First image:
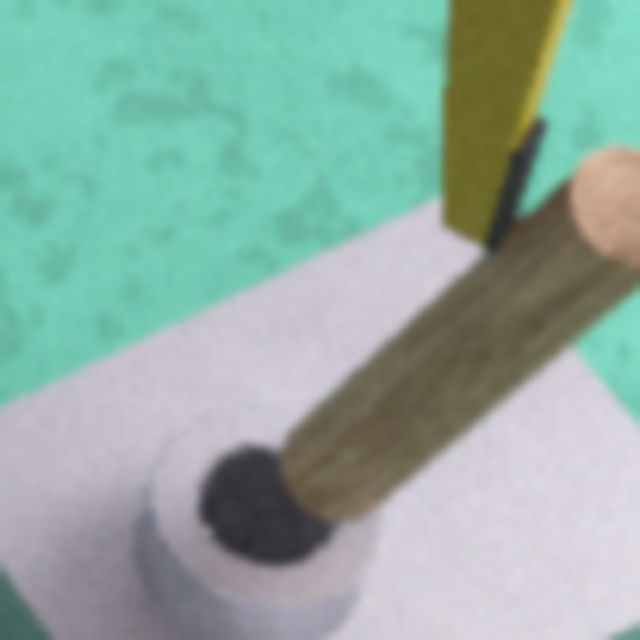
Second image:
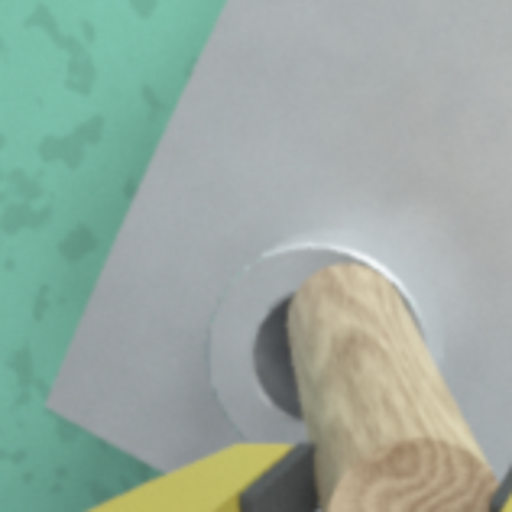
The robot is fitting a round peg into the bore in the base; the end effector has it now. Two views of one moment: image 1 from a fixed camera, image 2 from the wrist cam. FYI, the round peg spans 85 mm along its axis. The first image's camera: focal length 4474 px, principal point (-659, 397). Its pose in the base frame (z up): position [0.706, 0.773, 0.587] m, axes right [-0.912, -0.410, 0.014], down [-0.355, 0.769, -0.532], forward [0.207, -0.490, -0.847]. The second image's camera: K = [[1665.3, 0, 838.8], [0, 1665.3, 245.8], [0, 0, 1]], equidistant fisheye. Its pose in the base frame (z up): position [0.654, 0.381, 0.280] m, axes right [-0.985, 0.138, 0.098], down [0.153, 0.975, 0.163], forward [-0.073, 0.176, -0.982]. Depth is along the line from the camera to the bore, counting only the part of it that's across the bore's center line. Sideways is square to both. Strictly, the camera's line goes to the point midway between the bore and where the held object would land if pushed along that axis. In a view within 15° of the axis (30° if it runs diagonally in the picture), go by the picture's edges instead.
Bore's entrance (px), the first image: (267, 503)
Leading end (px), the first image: (334, 467)
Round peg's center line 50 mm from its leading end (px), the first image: (500, 323)
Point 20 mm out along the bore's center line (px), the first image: (295, 428)
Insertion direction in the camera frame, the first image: [-0.01, 0.53, 0.85]
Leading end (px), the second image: (346, 322)
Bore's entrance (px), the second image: (316, 360)
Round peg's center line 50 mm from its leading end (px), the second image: (380, 420)
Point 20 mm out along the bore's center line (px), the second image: (285, 395)
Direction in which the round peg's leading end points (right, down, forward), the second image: [-0.35, -0.17, 0.92]
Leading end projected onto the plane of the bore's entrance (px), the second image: (354, 314)
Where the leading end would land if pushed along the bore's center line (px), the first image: (326, 489)

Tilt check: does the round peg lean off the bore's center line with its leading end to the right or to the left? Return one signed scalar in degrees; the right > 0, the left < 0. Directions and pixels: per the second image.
-15.1

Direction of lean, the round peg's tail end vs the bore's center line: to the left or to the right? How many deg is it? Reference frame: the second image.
Right, 15.1°

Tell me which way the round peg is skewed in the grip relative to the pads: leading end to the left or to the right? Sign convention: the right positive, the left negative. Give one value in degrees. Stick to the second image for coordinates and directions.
-18.4

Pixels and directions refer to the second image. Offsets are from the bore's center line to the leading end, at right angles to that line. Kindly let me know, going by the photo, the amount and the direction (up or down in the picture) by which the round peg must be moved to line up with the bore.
Down, 6.5 mm

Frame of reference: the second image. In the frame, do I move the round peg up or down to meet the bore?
down
